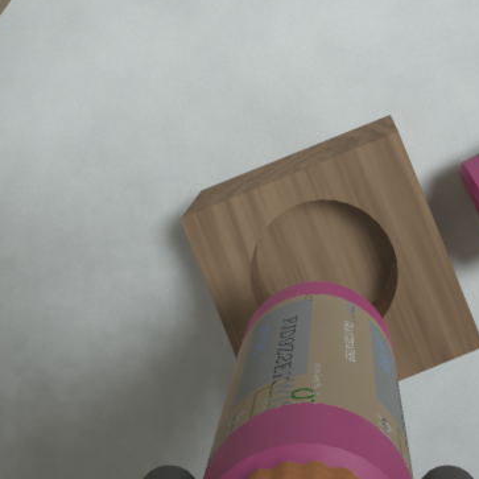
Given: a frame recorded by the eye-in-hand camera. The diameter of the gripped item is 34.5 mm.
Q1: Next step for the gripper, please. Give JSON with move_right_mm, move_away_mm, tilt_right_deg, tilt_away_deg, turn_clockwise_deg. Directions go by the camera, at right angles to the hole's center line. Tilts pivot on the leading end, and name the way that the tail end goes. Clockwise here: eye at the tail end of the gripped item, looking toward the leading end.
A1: {"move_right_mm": 0.8, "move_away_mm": -1.3, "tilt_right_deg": 0, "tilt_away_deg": 0, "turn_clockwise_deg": 0}
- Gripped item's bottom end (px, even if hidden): (317, 352)
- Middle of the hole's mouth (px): (324, 273)
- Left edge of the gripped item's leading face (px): (250, 348)
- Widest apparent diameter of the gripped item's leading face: 133 px
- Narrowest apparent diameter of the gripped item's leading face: 132 px
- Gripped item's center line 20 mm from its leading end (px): (313, 414)
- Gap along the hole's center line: 36 mm
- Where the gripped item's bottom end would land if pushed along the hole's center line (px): (321, 277)
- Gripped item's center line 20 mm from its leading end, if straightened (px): (313, 414)
